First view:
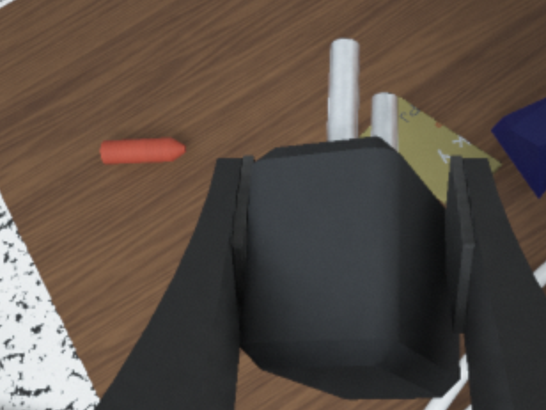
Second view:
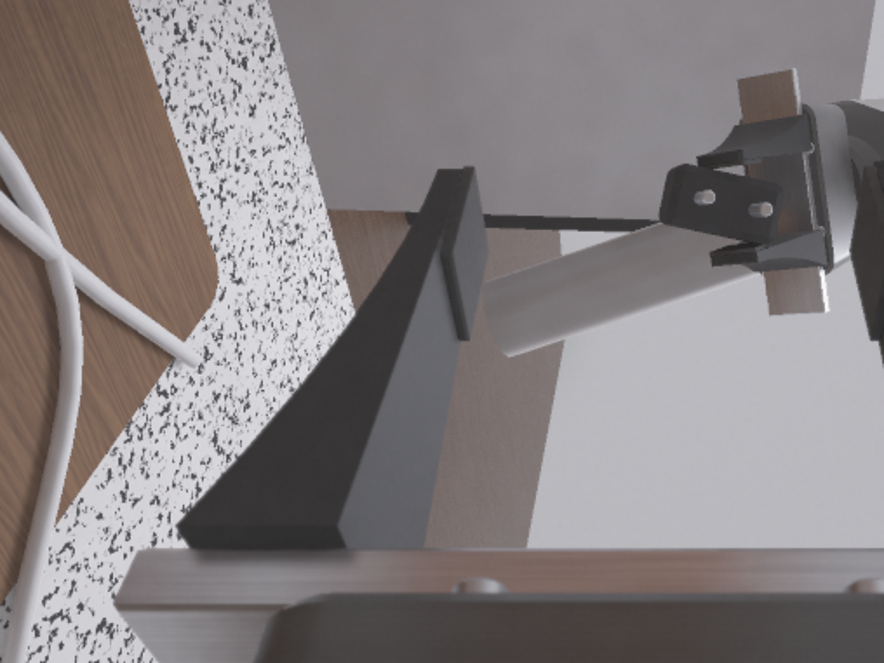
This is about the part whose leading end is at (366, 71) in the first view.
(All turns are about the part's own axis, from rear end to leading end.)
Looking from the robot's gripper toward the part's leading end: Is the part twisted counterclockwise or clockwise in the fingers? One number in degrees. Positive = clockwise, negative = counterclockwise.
-20.3
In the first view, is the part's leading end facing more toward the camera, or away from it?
away
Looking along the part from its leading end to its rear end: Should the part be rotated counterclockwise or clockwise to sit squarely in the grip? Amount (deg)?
counterclockwise, 20.3°
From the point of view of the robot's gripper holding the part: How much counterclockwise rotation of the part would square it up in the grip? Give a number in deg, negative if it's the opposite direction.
-20.3
